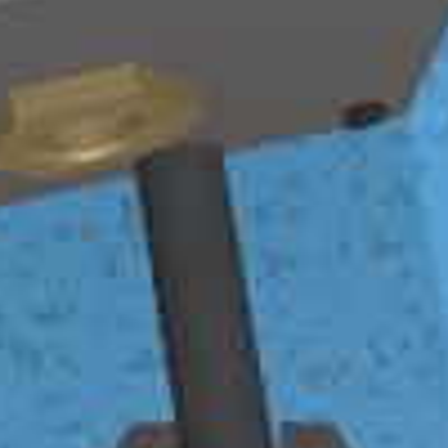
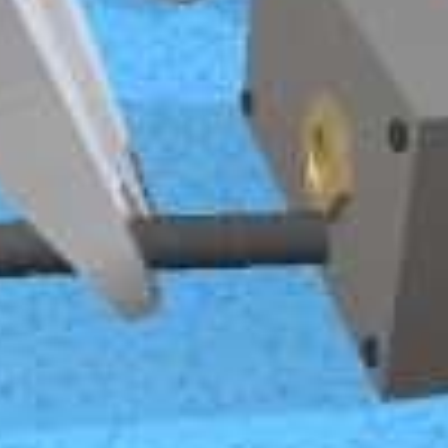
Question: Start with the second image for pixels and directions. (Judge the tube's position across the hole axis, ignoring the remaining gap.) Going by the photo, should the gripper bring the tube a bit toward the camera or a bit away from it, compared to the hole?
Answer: A bit away from the camera, 0.9 mm.

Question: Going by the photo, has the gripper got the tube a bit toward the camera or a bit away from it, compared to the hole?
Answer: A bit toward the camera, 0.9 mm.

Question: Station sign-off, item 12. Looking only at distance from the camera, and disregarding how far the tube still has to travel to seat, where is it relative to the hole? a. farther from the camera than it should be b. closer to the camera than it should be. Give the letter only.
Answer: b

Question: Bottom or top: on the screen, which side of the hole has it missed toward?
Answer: bottom

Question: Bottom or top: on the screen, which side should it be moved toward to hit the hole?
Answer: top

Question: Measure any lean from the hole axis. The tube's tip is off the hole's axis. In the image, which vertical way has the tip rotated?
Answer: Down

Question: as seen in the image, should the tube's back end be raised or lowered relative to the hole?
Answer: it should be lowered.

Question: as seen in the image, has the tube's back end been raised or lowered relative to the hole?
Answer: it's been raised.

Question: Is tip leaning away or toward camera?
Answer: toward
